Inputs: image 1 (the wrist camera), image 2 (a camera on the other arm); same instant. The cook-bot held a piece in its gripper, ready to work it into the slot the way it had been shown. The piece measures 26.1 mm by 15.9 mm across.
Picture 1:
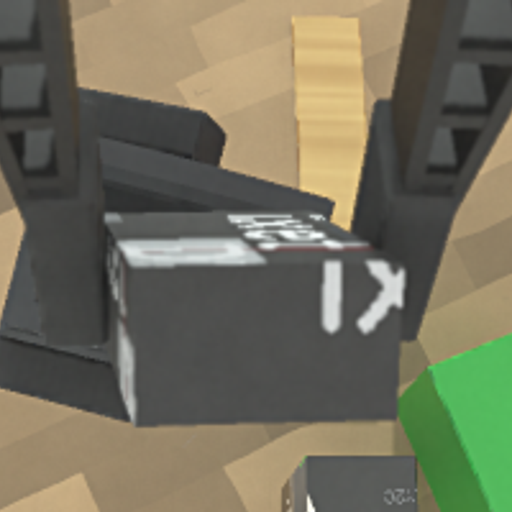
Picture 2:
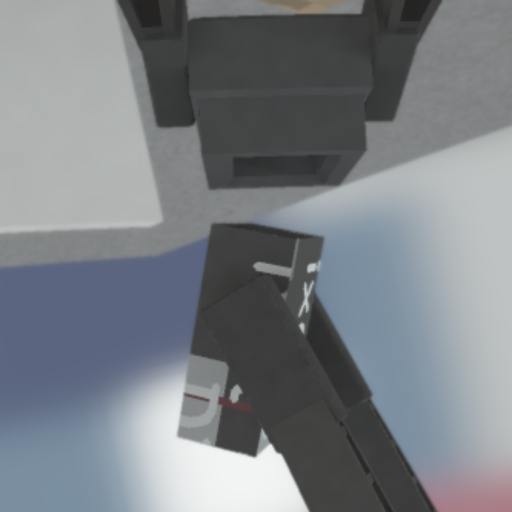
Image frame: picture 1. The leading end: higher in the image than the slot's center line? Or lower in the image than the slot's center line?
Lower
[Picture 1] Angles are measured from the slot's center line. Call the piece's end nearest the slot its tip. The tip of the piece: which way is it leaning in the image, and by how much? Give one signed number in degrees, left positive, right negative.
6°
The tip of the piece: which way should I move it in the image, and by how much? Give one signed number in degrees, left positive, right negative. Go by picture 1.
-6°
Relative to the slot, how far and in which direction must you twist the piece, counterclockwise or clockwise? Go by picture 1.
Twist it 16° clockwise.
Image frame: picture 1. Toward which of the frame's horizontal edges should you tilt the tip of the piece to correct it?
Toward the bottom edge
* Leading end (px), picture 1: (207, 274)
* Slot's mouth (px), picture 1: (167, 258)
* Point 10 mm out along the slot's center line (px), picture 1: (167, 251)
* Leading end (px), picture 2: (271, 230)
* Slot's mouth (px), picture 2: (278, 171)
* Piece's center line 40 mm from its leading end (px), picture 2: (236, 428)
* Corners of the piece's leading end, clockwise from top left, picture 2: (211, 222), (251, 222), (324, 236), (296, 238)
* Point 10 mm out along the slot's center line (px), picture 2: (281, 224)
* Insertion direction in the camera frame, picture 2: [-0.03, -1.00, -0.01]
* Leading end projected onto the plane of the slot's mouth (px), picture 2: (269, 177)
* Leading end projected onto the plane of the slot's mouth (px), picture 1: (204, 280)
